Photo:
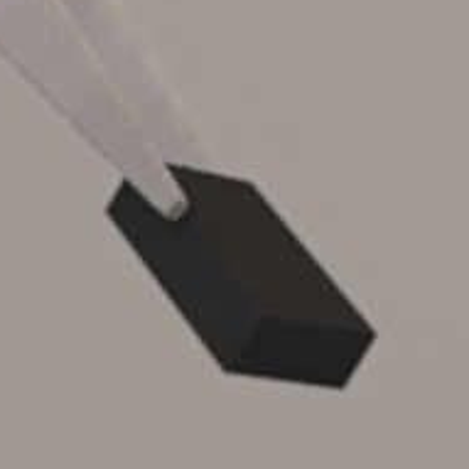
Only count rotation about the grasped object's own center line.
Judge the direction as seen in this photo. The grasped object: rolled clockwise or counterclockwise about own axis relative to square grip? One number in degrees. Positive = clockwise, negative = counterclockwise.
-23
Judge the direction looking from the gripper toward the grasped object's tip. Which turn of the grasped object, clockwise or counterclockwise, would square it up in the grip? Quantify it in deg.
Counterclockwise, 23 degrees
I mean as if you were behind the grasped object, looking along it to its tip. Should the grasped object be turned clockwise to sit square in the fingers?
No
